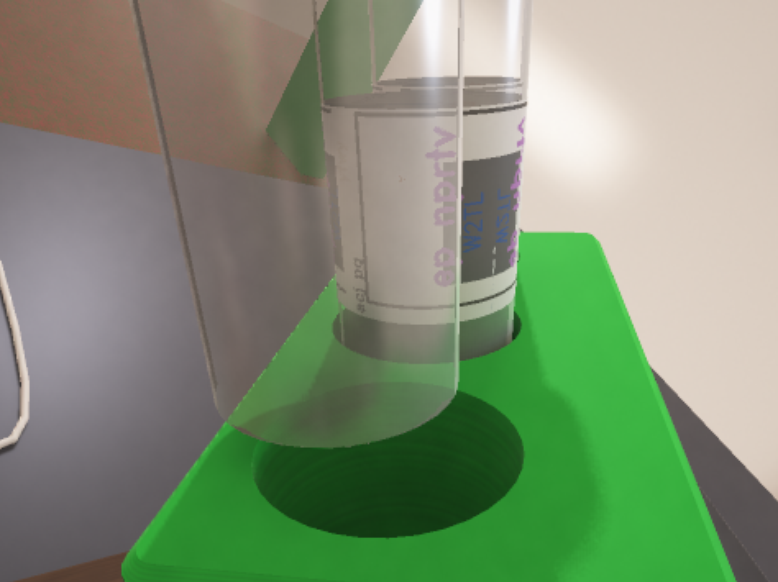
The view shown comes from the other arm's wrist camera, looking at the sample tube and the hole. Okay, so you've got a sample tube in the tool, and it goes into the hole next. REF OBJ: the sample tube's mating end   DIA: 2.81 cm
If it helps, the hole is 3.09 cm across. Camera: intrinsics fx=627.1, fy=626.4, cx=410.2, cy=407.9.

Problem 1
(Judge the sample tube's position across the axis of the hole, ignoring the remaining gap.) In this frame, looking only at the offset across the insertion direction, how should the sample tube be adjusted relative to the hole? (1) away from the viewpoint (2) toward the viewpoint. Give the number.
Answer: 2
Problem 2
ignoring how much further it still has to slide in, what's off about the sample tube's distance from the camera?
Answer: it's too far
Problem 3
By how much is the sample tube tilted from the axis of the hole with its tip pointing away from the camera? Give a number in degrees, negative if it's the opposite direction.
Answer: 0
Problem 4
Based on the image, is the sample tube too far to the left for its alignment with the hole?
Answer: Yes
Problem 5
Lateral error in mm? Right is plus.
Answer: -5.2 mm
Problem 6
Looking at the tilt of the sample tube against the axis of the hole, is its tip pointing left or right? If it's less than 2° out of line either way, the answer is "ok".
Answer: ok
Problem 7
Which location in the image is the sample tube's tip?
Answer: (338, 387)
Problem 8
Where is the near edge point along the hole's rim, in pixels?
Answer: (400, 537)
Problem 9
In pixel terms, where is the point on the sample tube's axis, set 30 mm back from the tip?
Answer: (312, 106)
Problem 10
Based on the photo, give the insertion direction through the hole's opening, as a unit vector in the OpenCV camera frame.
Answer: [0.02, 0.86, 0.51]
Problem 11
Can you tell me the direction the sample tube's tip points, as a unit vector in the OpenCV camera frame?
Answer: [0.02, 0.86, 0.51]
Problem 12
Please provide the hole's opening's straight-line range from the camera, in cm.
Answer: 7.2 cm
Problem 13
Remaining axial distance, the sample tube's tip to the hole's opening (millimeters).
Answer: 5.0 mm
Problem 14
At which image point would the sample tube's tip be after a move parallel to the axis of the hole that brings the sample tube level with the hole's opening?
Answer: (342, 423)
